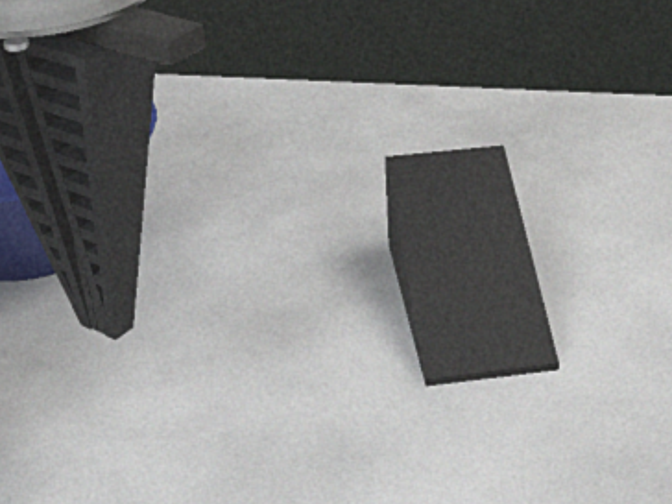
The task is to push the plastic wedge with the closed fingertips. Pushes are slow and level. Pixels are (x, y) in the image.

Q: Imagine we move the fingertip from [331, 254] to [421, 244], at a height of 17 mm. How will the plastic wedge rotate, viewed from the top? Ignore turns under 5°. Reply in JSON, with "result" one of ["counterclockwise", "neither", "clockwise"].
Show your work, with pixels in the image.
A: In the image, it goes mostly right.
The center of mass is at [460, 253]. Projected to the push's height, it's at [460, 242].
The push's line passes through the center of mass.
Pushing right, through the center of mass, slides it with almost no turn.
Answer: {"result": "neither"}
